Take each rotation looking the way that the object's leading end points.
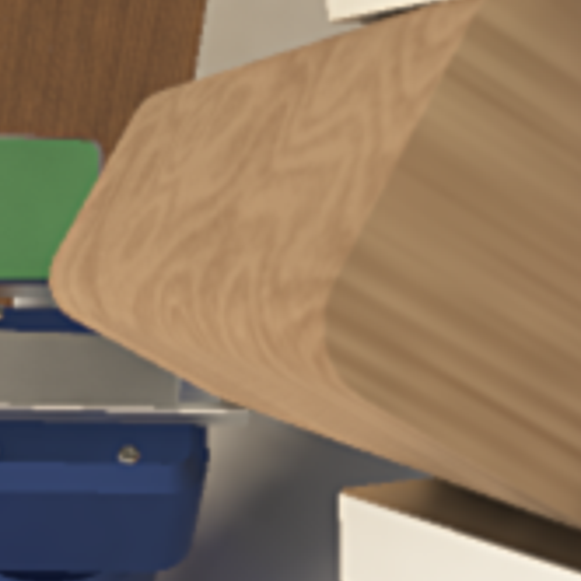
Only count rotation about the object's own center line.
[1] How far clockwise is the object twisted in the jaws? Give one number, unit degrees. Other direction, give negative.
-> 31
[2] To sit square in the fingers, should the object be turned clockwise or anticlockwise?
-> Anticlockwise
